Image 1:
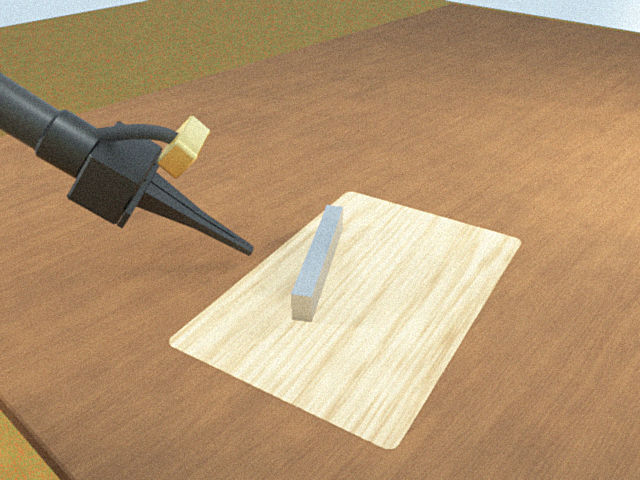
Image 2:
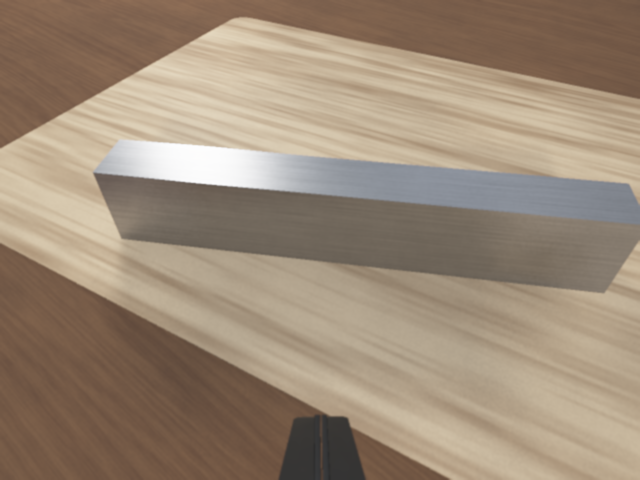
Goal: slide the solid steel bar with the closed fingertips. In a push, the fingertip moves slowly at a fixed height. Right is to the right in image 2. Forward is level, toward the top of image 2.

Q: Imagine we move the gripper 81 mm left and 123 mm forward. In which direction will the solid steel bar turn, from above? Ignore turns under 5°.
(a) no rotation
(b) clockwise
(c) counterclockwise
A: b

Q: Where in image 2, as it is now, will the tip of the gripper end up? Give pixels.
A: (124, 133)

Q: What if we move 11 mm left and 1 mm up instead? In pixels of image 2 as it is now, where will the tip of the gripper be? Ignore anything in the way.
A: (271, 424)

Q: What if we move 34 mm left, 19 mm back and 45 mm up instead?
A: (55, 423)
